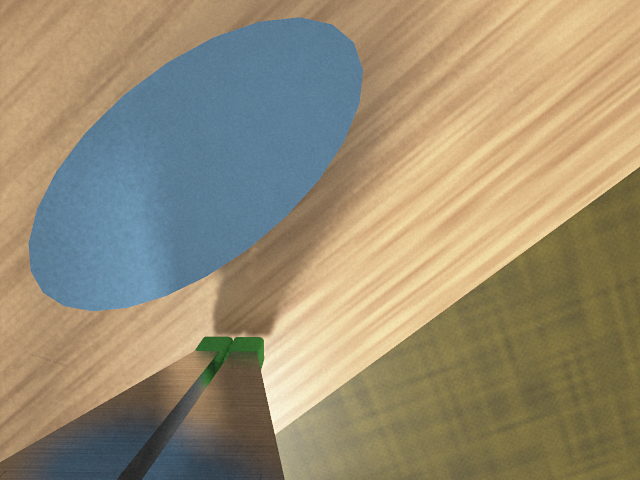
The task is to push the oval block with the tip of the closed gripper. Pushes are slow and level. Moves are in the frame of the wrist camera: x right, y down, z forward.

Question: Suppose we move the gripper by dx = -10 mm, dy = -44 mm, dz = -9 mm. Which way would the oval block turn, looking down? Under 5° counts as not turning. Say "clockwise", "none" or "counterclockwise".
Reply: clockwise
